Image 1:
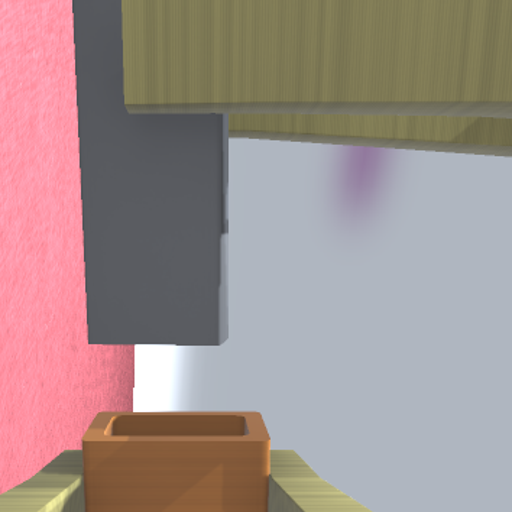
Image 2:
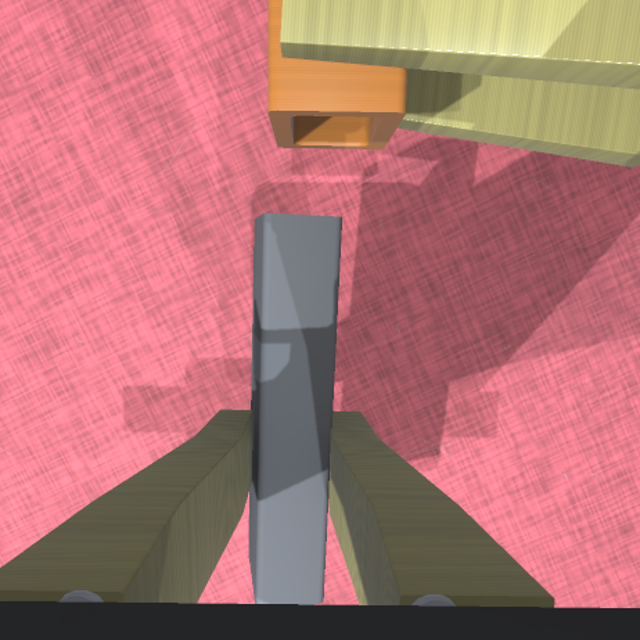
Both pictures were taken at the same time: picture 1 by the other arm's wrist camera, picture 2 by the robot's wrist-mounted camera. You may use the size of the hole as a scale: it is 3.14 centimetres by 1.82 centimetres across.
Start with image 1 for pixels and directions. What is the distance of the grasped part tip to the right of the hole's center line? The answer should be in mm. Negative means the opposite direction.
-4
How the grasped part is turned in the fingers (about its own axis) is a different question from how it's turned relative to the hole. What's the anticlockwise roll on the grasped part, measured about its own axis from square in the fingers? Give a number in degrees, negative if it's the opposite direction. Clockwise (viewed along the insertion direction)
-9.0
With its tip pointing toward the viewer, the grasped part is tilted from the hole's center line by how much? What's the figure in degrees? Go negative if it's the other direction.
1.5
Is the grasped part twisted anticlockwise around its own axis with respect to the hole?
No
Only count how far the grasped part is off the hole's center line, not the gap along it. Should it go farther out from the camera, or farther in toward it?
Farther in toward the camera, 9 mm.
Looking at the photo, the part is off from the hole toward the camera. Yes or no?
No
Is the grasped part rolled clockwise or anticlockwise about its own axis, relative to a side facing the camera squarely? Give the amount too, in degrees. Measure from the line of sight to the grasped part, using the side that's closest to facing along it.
Clockwise, 12.4°
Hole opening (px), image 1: (177, 425)
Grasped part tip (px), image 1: (160, 341)
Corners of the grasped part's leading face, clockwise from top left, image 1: (86, 344), (107, 336), (228, 337), (220, 345)
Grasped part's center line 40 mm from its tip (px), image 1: (156, 156)
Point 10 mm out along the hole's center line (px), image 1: (177, 381)
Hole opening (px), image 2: (333, 132)
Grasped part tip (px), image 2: (294, 218)
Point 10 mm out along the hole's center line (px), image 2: (332, 181)
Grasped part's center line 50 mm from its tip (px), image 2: (288, 427)
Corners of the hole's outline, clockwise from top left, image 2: (289, 115), (383, 117), (368, 146), (293, 145)
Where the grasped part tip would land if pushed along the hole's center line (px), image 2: (295, 135)
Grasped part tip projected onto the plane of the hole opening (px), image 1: (161, 416)
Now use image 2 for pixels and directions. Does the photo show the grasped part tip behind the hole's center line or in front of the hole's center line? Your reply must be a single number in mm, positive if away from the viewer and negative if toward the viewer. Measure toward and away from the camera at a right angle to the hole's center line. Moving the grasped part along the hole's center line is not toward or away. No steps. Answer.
4
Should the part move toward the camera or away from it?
toward
